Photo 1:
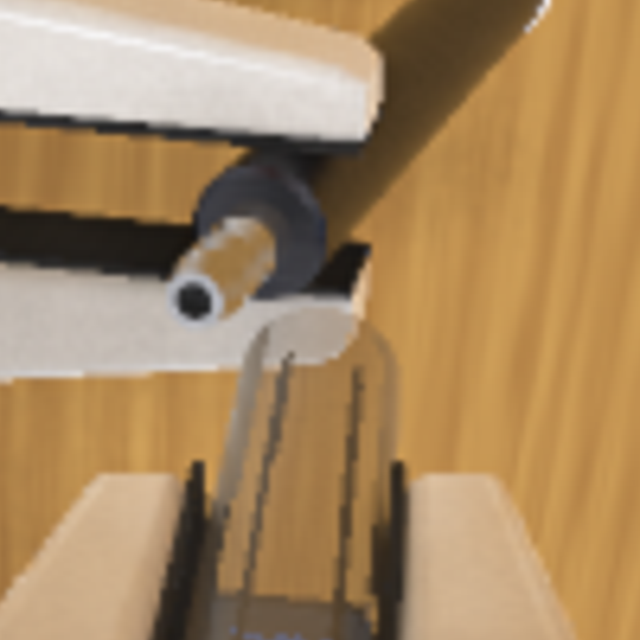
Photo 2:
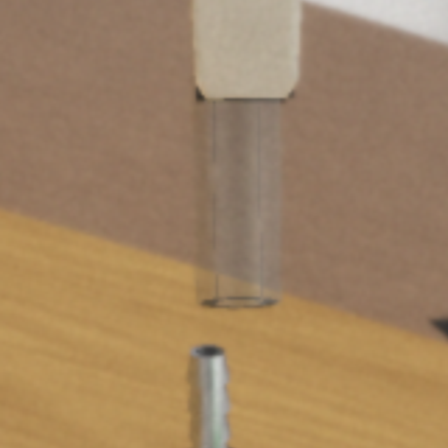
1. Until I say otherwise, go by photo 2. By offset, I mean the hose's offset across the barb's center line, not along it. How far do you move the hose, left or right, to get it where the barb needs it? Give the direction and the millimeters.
3.8 mm left
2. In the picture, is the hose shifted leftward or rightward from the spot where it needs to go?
It's shifted rightward.
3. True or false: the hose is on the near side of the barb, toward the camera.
False
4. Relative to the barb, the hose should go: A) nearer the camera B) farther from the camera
A
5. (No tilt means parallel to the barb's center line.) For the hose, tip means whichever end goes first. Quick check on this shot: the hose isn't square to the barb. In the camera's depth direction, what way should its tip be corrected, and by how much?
Away from the camera, 13°
